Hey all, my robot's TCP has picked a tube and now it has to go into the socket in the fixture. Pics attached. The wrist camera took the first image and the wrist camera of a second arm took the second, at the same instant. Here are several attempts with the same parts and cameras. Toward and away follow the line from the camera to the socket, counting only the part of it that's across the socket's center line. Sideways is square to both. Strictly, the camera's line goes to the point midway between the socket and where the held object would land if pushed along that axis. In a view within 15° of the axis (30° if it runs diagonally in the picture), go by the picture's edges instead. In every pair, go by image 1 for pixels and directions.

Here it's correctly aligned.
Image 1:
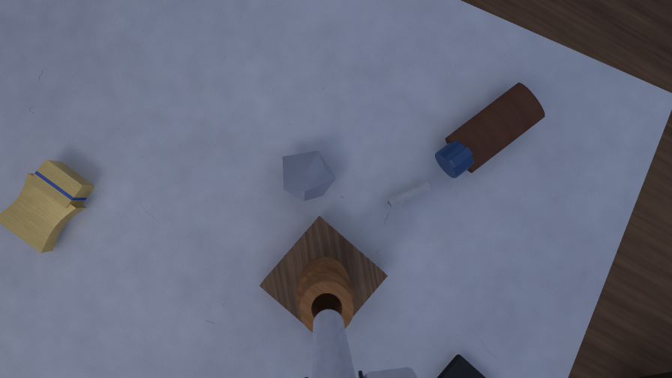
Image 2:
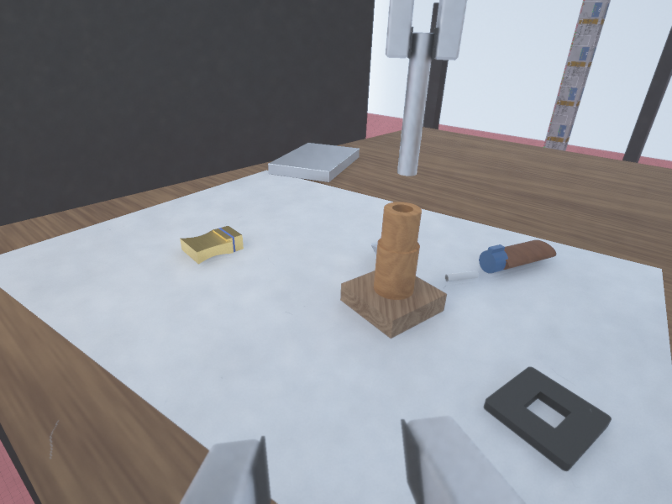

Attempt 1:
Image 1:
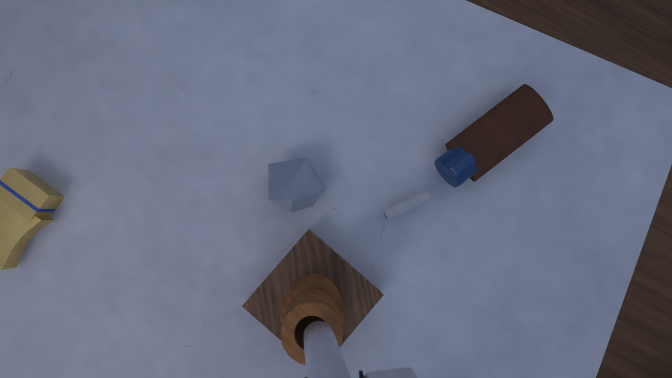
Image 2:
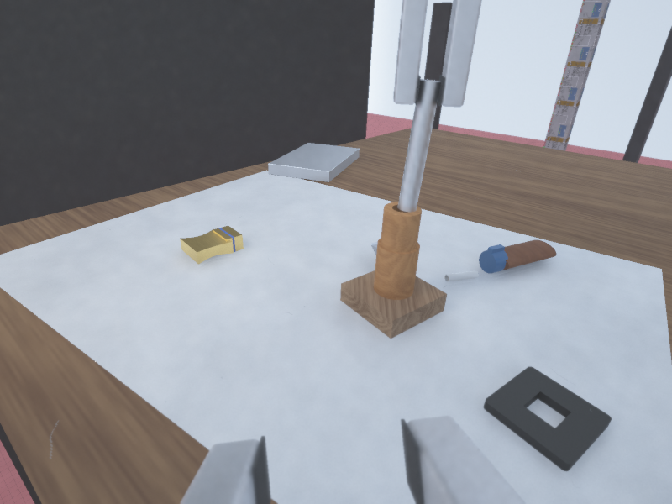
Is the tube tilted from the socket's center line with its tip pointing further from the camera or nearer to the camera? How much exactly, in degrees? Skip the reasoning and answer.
Further, 2°
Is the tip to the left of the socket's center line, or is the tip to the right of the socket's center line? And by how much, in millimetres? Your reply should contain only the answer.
Right, 2.6 mm
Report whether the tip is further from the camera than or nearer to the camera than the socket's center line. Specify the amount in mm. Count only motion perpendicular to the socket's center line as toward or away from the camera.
Further, 0.9 mm

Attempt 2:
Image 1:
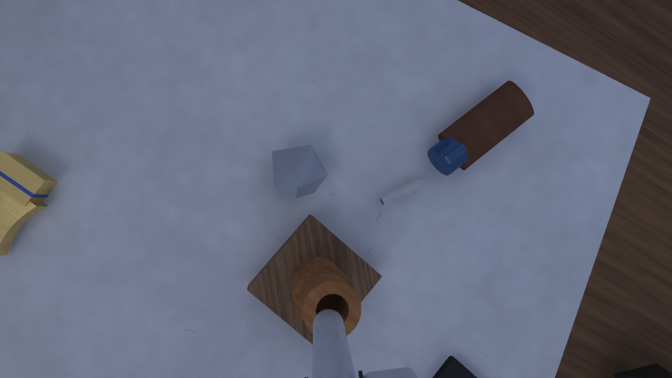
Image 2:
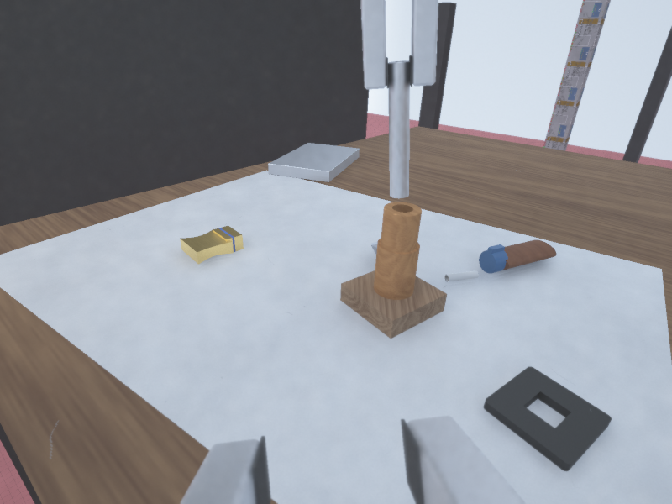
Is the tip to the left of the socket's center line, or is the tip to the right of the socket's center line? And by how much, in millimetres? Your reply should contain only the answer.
Left, 4.0 mm
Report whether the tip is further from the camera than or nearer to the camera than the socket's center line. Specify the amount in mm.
Further, 1.1 mm

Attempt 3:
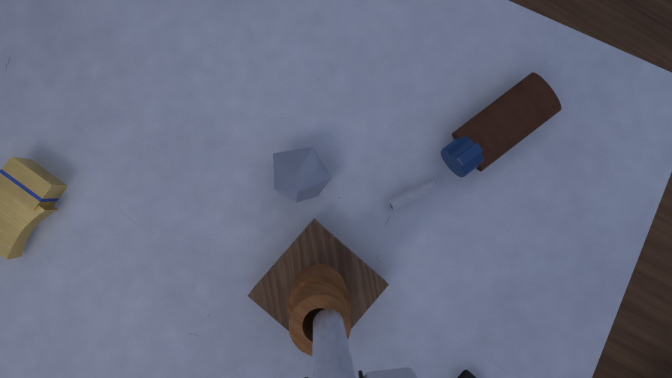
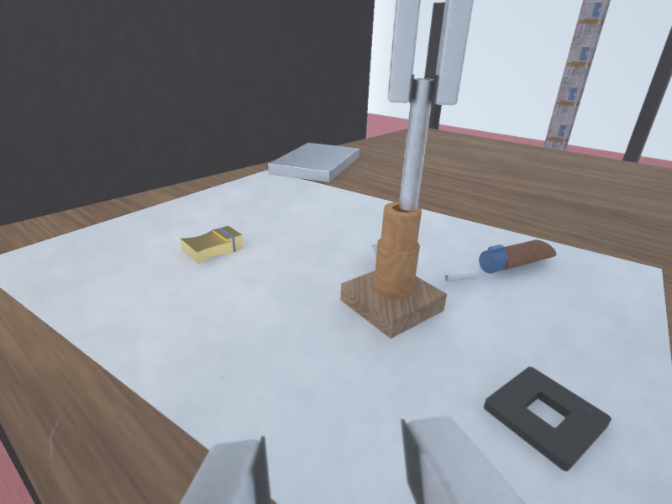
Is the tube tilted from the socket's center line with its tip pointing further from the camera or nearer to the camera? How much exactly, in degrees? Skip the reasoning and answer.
0°
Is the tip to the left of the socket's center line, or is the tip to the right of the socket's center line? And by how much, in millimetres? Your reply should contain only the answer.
Right, 3.2 mm
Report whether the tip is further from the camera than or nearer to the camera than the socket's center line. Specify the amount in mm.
Nearer, 0.6 mm

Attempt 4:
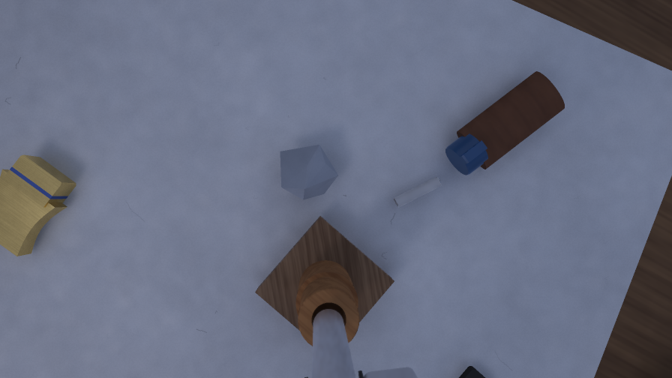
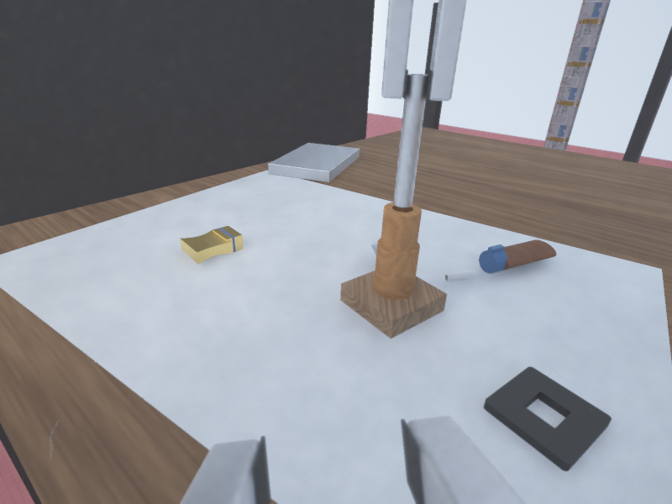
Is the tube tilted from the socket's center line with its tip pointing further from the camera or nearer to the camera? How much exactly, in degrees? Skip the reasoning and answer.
0°
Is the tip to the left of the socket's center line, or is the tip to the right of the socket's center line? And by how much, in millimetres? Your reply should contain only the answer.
Left, 0.3 mm
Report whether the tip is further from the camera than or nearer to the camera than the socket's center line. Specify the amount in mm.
Further, 0.8 mm

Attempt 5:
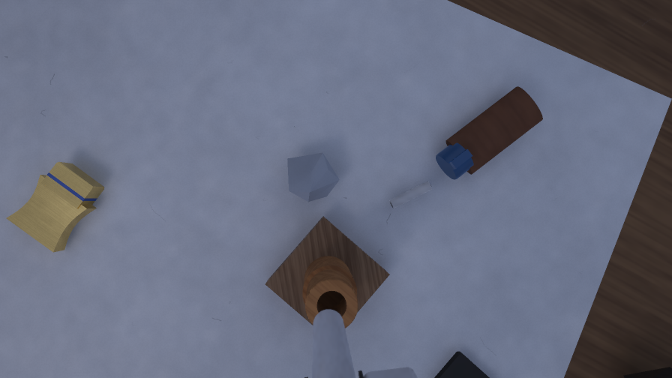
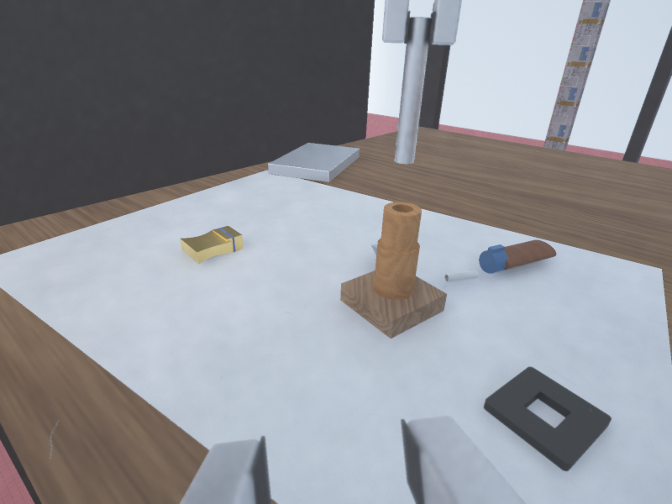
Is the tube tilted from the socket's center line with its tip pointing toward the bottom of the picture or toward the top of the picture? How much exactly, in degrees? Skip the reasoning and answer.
0°
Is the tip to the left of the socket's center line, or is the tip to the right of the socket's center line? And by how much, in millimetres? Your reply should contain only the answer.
Left, 2.5 mm
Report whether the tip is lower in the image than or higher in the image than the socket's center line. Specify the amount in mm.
Higher, 0.5 mm
